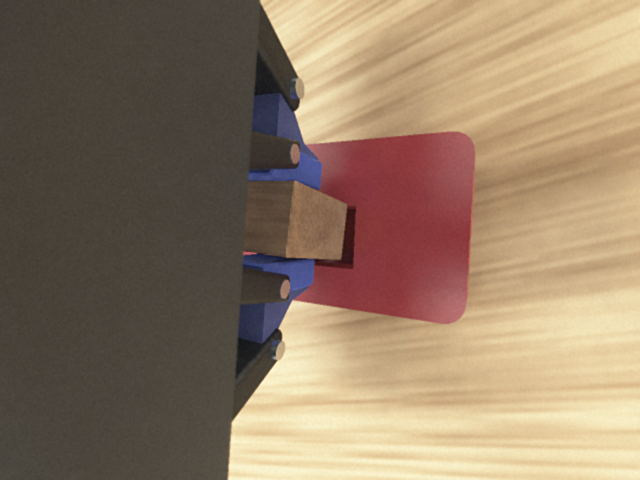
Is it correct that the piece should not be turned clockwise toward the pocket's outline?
Yes

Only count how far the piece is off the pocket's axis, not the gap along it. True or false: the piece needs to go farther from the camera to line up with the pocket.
False

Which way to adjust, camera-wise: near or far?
Near.

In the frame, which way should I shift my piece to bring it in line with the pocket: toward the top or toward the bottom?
bottom

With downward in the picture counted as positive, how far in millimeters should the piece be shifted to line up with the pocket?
+2 mm

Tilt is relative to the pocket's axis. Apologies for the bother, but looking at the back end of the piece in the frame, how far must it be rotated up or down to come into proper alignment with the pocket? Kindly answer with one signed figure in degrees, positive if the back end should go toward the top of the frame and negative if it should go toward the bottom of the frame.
-5°
